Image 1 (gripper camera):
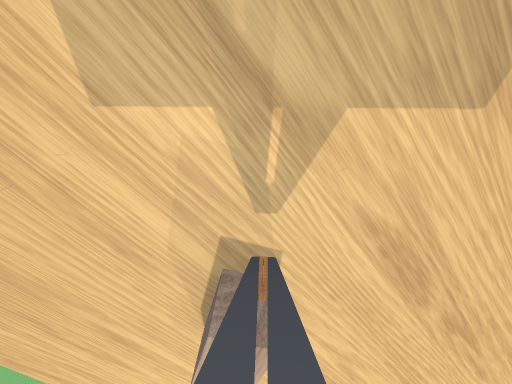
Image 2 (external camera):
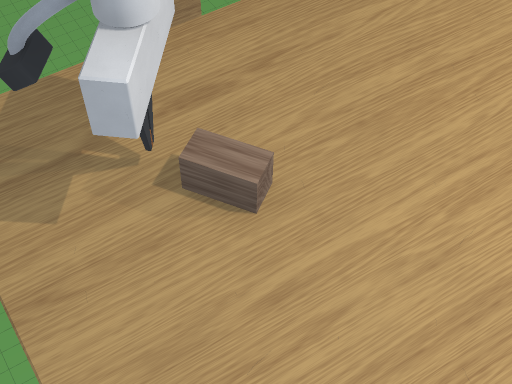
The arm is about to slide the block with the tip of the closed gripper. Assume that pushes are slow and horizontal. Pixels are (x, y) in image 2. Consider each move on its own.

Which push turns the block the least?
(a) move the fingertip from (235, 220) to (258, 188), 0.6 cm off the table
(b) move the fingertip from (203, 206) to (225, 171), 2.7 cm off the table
(b)
